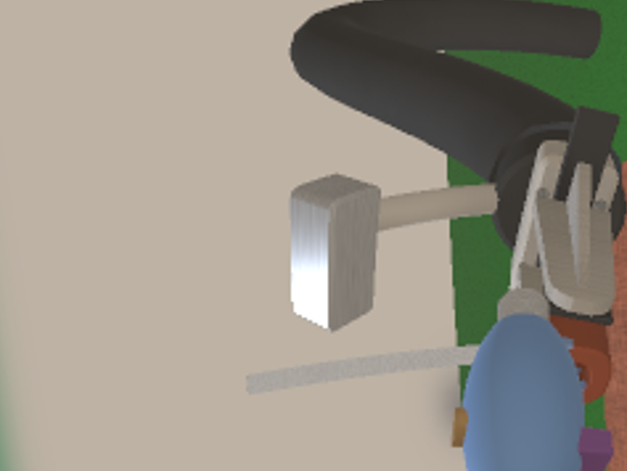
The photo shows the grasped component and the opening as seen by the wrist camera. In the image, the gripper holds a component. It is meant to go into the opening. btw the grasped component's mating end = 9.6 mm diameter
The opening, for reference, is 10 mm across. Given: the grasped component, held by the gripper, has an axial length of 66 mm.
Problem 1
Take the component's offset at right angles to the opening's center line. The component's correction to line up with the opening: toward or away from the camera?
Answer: Away

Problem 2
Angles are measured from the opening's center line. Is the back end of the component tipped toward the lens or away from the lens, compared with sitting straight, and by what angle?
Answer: Away from the lens, 11°

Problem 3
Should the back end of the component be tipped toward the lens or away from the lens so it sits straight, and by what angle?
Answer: Toward the lens, 11°

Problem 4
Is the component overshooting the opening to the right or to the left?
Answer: left

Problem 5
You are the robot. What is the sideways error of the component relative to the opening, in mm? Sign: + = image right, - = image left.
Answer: -10.4 mm
